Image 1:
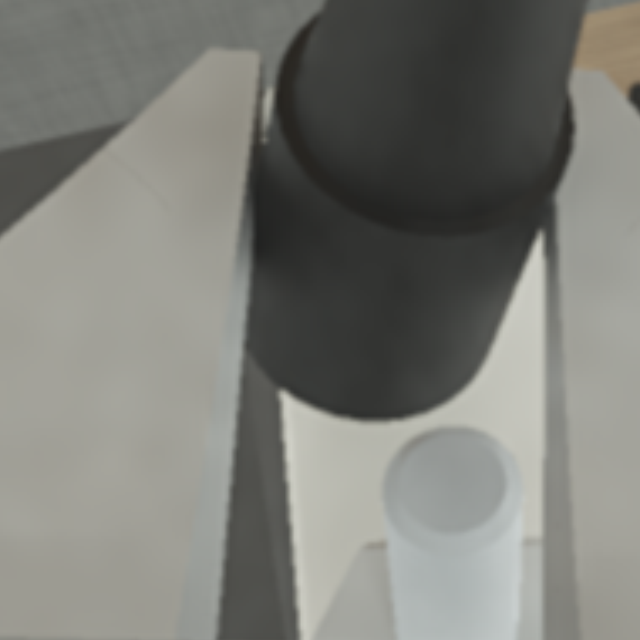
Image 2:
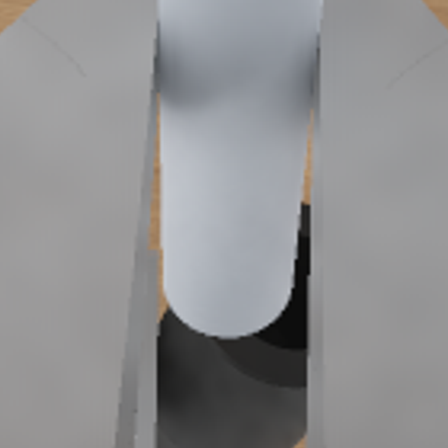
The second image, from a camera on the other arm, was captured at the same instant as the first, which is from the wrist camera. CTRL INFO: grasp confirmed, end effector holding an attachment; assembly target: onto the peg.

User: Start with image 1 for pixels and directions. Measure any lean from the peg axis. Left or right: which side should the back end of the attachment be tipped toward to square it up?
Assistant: Left

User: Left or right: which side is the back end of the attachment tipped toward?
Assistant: Right

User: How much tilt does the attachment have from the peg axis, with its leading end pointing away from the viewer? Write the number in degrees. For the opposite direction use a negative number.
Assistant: -2

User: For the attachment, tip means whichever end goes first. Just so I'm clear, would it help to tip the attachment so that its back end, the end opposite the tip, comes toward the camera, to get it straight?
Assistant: Yes

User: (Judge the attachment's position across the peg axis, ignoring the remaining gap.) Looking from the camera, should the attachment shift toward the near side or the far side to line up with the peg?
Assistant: Near side

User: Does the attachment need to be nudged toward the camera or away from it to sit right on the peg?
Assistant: Toward it

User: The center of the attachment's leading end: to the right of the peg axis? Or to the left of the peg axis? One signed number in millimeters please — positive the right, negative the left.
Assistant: -4.3

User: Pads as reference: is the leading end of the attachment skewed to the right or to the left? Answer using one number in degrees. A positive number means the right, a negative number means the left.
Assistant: -8
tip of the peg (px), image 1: (452, 483)
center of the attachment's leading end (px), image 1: (366, 307)
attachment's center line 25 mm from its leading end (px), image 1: (448, 40)
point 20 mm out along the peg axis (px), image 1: (447, 332)
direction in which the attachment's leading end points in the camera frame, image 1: [-0.24, 0.51, 0.82]
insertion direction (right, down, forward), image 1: [-0.05, 0.48, 0.88]
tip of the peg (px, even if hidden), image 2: (227, 284)
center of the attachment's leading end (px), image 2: (290, 290)
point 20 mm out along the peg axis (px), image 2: (222, 399)
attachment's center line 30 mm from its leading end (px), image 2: (206, 420)
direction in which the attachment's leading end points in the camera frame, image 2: [0.31, -0.44, -0.85]
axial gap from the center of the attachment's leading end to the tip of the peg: 12.3 mm
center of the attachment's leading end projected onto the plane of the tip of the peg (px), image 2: (299, 212)
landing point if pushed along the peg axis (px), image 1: (375, 400)
